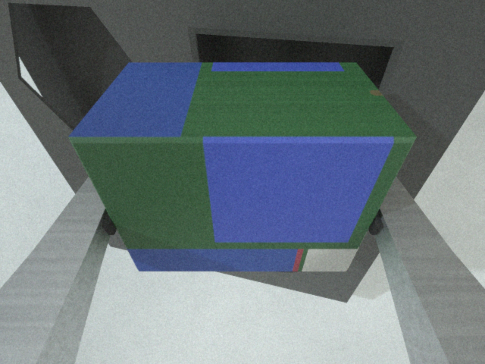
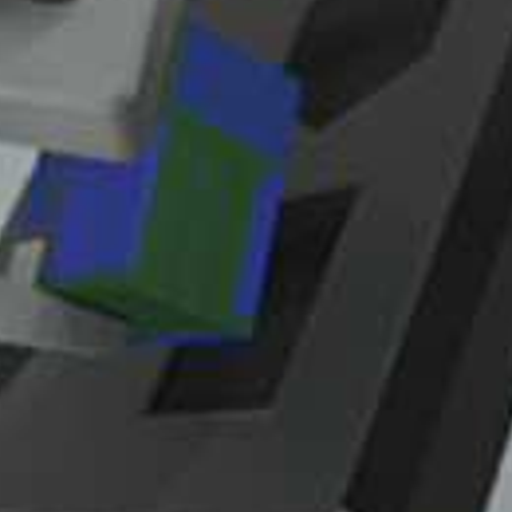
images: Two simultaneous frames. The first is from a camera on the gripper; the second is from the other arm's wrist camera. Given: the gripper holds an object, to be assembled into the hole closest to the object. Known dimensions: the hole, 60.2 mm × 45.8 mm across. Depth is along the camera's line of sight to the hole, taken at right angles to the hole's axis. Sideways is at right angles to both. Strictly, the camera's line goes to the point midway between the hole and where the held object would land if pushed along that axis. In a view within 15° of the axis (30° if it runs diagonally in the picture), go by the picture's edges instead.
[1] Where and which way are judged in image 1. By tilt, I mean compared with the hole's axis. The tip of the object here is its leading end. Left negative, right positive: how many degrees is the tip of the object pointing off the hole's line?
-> -13°
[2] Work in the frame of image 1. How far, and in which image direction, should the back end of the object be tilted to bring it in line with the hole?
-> 13° to the left
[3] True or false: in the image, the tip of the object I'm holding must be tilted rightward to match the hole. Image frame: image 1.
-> True
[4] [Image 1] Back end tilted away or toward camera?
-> toward
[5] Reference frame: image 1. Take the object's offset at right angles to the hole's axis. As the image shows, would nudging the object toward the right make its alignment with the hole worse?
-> No
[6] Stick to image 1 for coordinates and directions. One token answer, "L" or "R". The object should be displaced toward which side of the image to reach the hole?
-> R
